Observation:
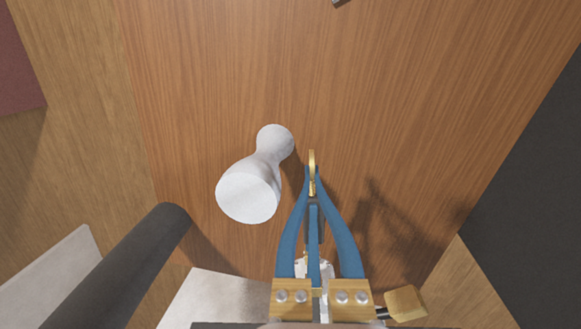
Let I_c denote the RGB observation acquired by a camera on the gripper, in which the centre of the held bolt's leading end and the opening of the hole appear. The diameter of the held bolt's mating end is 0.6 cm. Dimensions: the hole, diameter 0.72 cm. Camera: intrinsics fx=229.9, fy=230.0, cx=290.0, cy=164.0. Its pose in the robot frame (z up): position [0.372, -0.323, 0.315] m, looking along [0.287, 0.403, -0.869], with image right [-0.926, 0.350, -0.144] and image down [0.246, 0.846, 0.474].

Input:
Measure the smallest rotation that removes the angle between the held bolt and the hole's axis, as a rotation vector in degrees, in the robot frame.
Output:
[0, 0, 0]

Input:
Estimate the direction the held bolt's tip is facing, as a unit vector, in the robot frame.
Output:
[0.32, 0.94, -0.10]

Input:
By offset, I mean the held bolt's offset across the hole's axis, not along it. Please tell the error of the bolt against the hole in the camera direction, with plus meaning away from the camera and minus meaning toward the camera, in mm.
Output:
-9.2 mm

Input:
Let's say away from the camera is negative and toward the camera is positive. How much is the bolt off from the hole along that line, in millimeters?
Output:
+9.2 mm

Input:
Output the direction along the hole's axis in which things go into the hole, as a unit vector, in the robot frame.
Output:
[0.32, 0.94, -0.10]

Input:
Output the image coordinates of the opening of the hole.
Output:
(311, 194)

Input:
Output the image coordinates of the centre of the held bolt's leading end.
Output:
(311, 193)

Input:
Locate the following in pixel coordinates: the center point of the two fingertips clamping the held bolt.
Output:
(311, 167)

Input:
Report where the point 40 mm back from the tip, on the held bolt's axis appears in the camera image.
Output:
(311, 154)

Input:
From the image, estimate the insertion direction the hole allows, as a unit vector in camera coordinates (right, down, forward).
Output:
[0.05, 0.83, 0.56]

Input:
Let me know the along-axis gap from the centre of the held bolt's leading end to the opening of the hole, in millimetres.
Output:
8.2 mm

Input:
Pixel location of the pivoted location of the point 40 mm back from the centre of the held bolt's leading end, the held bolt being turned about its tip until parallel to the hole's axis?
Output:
(311, 154)

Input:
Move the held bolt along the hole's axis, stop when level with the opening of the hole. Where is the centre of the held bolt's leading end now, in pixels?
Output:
(311, 200)
